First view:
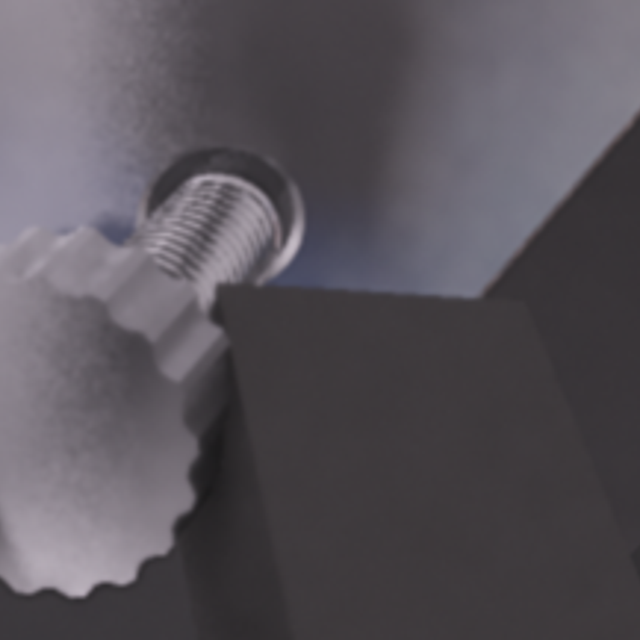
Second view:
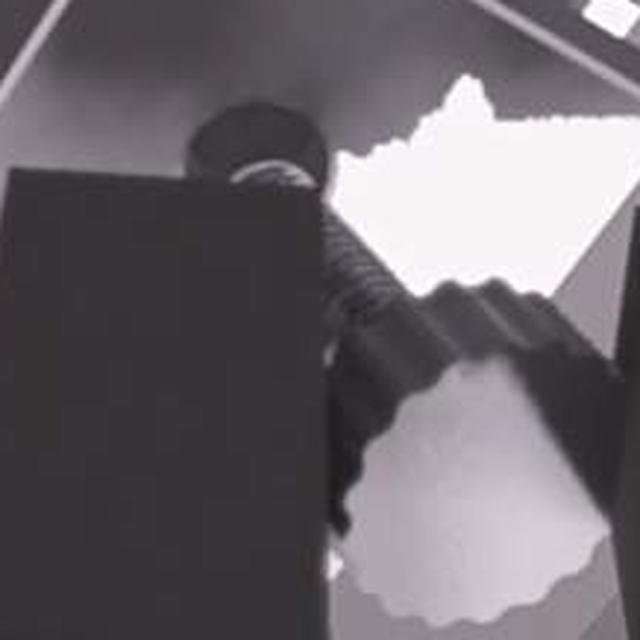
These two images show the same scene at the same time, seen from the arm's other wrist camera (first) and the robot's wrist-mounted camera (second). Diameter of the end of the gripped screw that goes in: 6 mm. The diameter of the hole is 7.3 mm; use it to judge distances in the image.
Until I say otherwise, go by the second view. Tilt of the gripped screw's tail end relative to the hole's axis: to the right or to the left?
Right
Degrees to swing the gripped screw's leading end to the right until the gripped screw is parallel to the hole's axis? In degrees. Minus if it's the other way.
+18.6
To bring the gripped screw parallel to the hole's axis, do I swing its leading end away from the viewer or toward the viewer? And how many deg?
Away, 5.6 degrees
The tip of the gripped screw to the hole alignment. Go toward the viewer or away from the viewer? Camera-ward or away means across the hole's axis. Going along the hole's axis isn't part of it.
Toward
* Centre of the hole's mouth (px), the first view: (220, 220)
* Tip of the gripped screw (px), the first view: (223, 230)
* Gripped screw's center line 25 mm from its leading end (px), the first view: (32, 437)
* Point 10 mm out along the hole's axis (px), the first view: (222, 311)
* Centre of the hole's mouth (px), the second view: (257, 173)
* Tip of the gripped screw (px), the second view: (260, 212)
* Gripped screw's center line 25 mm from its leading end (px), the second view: (496, 485)
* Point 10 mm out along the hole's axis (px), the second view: (273, 269)
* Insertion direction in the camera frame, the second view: [-0.10, -0.54, 0.84]
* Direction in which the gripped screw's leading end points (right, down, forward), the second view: [-0.42, -0.53, 0.73]
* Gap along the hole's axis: 2.8 mm
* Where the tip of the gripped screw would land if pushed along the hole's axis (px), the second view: (256, 186)
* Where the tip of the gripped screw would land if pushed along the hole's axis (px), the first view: (222, 206)
